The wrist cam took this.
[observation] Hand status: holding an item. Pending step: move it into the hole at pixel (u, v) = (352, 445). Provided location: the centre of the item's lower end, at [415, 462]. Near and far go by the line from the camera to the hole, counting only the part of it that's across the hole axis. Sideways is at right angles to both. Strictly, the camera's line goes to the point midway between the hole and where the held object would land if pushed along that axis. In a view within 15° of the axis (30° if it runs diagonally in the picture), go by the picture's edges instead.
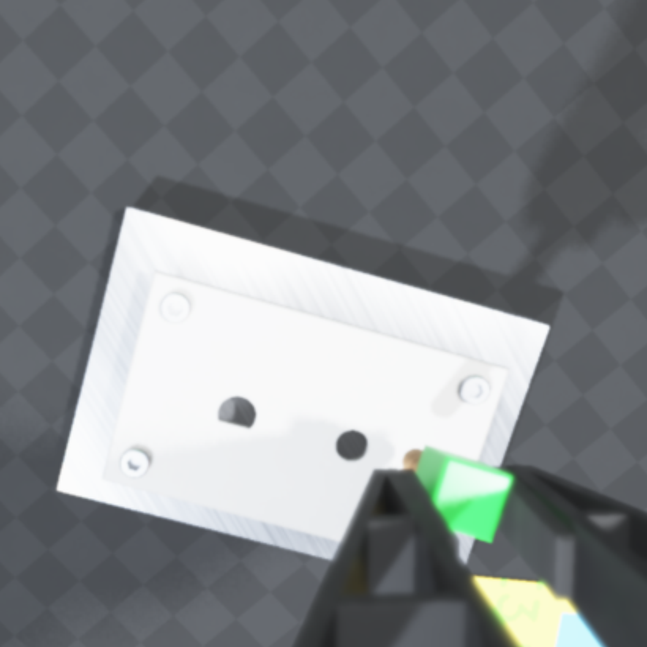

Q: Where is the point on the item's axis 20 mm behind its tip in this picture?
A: [438, 477]

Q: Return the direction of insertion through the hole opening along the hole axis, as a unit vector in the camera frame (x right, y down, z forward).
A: [-0.02, -0.22, 0.98]

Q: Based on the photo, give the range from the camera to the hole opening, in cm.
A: 18.0 cm

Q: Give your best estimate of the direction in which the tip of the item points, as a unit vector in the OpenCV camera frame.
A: [-0.01, -0.03, 1.00]

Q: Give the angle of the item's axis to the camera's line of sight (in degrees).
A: 12

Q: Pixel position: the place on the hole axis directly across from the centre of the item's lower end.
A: [359, 465]

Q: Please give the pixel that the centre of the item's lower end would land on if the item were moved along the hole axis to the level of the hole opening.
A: [404, 442]

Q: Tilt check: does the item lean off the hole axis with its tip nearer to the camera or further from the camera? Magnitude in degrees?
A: 10° further

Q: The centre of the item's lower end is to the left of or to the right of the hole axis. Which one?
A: right
